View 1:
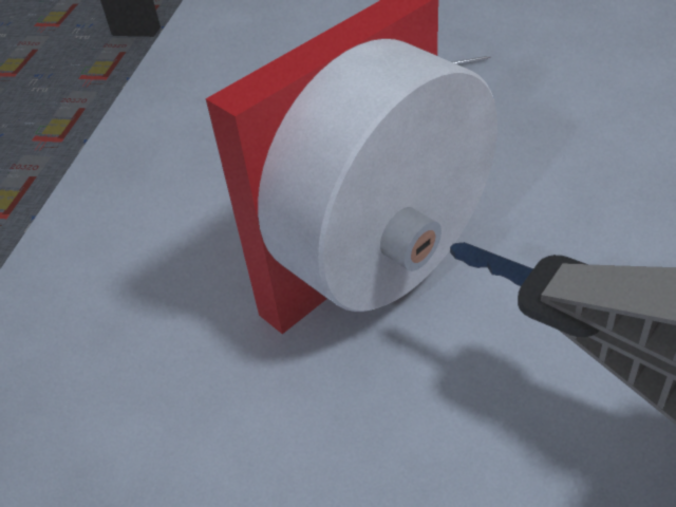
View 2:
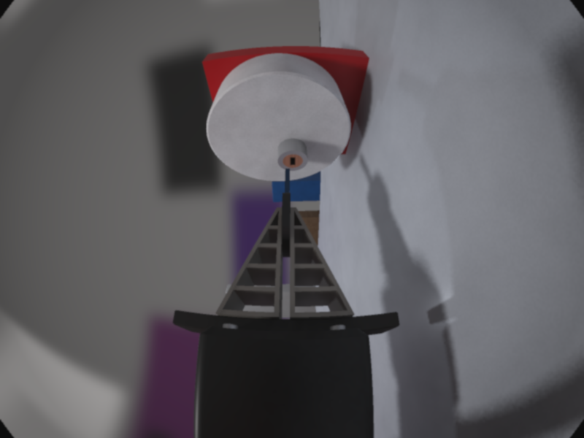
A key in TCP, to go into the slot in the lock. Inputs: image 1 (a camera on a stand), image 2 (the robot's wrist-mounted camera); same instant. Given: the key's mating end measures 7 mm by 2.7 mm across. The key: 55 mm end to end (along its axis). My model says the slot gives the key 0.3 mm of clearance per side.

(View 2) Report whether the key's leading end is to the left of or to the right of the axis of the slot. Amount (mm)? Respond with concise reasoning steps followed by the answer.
Tip at (287, 169), slot at (292, 161)
Gap along the axis ≈ 9.9 mm
Pushed straight in, it lands at (287, 158)
Its miss has a component of 5.3 px to the left
Scale that way ≈ 1.56 px/mm
Offset = 5.3 / 1.56 = 3.4 mm
=> left, 3.4 mm
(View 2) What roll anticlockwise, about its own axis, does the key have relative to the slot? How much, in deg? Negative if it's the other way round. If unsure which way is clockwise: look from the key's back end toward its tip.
0
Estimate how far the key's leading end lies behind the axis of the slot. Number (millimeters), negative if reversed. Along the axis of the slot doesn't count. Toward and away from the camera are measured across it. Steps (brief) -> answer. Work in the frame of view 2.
View 2: tip at (287, 169), slot at (292, 161)
View 1: tip at (451, 248), slot at (423, 246)
Let g be the gap along the axis, d the offset away from view 2's camera, and s the offset to the right in view 2
s ≈ -3.4 mm
In view 2 it looks 5.1 mm out along the axis: 0.74 g + 0.68 d + 0.01 s = 5.1
In view 1 it looks 8.3 mm out along the axis: 0.89 g - 0.26 d + 0.37 s = 8.3
Solving: g = 9.8 mm, d = -3.1 mm
=> -3.1
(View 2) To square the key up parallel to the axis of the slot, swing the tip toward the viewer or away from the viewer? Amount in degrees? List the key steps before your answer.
Tip at (287, 169)
50 mm back along its center line: (286, 240)
If it were straight, that would be at (290, 247)
The difference has a component of 6.2 px toward the viewer
At about 0.75 px/mm, that's 6.2 / 0.75 = 8.3 mm
Its back end leans asin(8.3 / 50) = 10° that way, so its tip points away from the viewer
=> toward, 10°
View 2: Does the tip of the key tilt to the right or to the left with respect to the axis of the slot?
right
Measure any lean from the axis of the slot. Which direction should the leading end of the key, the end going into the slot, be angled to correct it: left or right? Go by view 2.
left
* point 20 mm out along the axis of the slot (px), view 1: (469, 274)
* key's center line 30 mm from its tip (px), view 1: (533, 280)
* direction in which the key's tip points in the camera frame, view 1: [-0.80, -0.35, 0.48]
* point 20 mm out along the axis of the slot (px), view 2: (294, 185)
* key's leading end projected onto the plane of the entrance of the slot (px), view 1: (429, 234)
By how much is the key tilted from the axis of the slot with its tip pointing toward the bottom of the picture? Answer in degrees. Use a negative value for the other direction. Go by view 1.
9
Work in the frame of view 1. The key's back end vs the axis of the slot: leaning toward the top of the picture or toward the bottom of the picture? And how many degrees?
up, 9°
